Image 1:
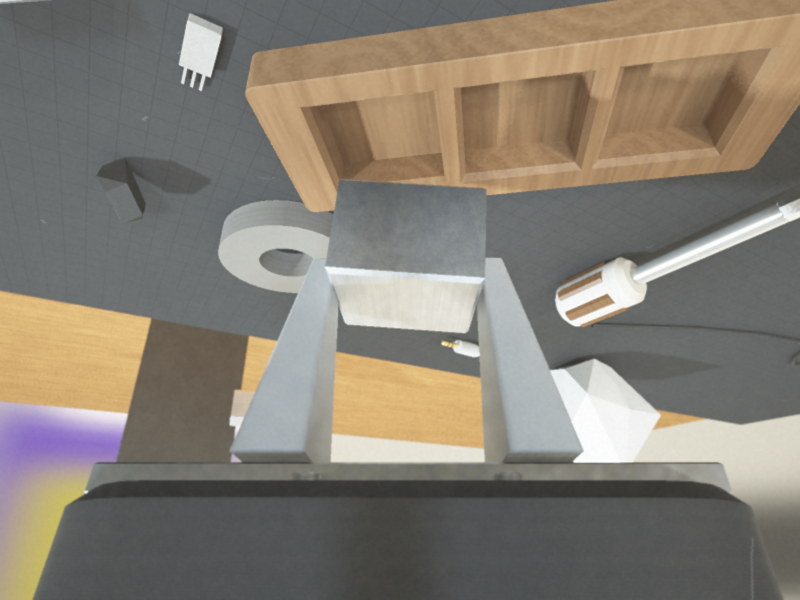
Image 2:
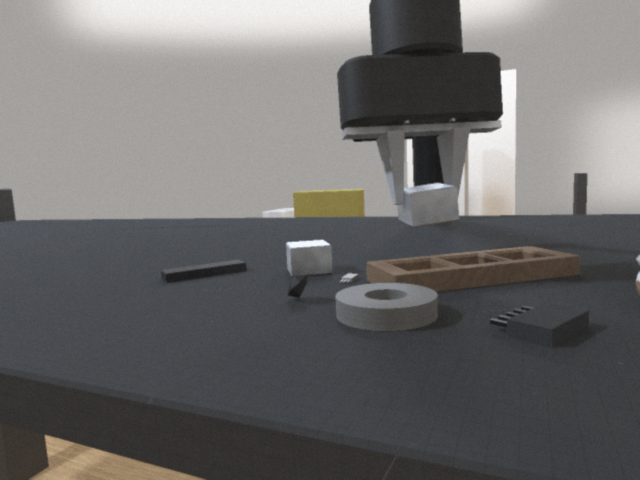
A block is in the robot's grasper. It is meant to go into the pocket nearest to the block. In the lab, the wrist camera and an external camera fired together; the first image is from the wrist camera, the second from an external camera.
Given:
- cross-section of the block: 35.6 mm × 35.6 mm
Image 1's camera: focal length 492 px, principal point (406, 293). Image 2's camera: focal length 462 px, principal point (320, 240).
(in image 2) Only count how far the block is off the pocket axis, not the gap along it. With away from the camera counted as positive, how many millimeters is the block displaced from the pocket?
9.1 mm
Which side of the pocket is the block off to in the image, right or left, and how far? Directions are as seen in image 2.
Right, 6.3 mm
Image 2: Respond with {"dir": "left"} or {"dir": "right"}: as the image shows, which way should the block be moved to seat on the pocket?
{"dir": "left"}
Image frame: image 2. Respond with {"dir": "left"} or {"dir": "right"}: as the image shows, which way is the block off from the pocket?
{"dir": "right"}
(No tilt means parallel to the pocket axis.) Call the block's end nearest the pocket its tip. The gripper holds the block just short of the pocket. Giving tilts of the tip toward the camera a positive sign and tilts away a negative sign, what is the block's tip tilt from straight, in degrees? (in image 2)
-5°
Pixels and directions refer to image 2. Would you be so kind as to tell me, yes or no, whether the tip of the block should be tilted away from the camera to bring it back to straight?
No
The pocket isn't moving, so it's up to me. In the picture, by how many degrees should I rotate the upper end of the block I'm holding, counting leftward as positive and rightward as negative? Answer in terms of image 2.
-4°
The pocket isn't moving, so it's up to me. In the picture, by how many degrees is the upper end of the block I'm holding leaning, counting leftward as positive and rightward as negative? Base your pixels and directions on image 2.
4°
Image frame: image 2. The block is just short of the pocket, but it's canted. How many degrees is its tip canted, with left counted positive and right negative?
-4°
